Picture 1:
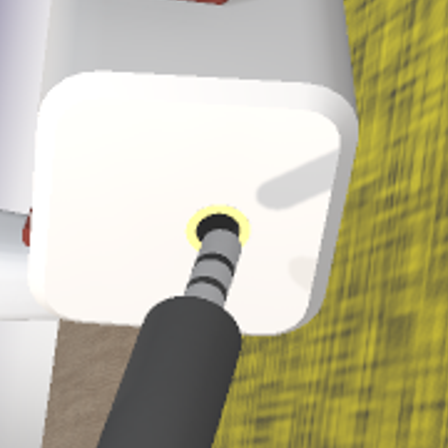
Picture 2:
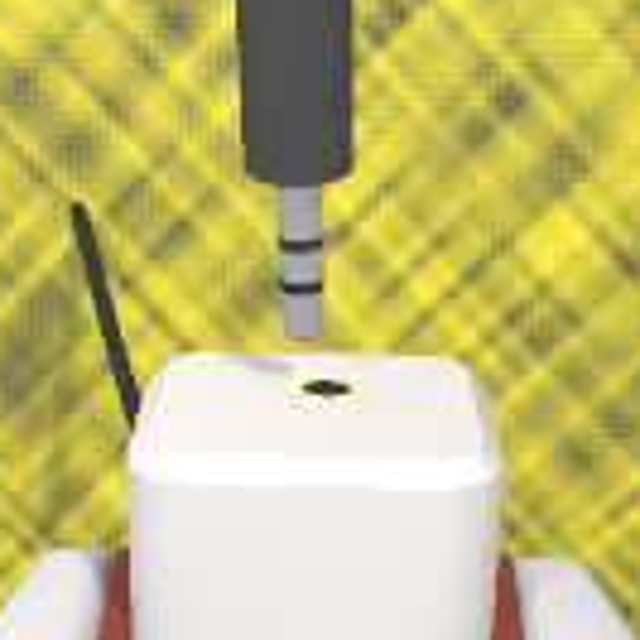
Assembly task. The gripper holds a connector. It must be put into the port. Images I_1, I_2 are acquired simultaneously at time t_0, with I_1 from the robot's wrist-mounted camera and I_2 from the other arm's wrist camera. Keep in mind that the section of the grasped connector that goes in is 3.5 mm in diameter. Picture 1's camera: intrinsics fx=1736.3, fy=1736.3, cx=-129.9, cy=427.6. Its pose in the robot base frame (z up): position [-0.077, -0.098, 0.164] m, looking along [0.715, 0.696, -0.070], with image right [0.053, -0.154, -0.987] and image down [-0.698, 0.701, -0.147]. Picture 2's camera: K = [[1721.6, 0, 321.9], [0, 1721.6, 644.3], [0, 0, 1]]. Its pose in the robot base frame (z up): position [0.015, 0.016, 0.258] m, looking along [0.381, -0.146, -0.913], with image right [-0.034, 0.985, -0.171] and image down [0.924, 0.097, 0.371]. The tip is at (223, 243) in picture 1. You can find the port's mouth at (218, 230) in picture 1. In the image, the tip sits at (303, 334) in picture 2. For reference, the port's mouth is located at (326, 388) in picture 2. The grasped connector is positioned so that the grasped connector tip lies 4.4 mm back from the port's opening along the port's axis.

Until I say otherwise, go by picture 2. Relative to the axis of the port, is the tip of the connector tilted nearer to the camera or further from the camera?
Further
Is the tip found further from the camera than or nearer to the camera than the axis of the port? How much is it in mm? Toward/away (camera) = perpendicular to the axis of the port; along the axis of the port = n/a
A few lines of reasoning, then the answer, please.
Picture 2: tip at (303, 334), port at (326, 388)
Picture 1: tip at (223, 243), port at (218, 230)
Let g be the gap along the axis, d the offset away from picture 2's camera, and s the offset to the right in picture 2
s ≈ -2.0 mm
In picture 2 it looks 4.2 mm out along the axis: 0.95 g + 0.32 d = 4.2
In picture 1 it looks 0.4 mm across the axis (right is positive): 0.99 d - 0.13 s = 0.4
Solving: g = 4.4 mm, d = 0.1 mm
Final answer: Further, 0.1 mm
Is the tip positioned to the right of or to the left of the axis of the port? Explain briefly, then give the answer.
Tip at (303, 334), port at (326, 388)
Gap along the axis ≈ 4.4 mm
Pushed straight in, it lands at (302, 387)
Its miss has a component of 24.5 px to the left
Scale that way ≈ 12.49 px/mm
Offset = 24.5 / 12.49 = 2.0 mm
Final answer: Left
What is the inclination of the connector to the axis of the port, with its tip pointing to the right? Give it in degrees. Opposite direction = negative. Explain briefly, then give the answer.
Tip at (303, 334)
20 mm back along its center line: (296, 84)
If it were straight, that would be at (307, 70)
The difference has a component of 9.9 px to the left
At about 13.76 px/mm, that's 9.9 / 13.76 = 0.7 mm
Its back end leans asin(0.7 / 20) = 2° that way, so its tip points to the right
Final answer: 2
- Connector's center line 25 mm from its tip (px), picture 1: (163, 420)
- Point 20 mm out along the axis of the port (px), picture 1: (220, 377)
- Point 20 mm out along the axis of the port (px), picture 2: (332, 132)
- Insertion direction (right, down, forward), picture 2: [-0.02, 0.89, 0.45]
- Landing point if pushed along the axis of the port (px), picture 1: (222, 213)
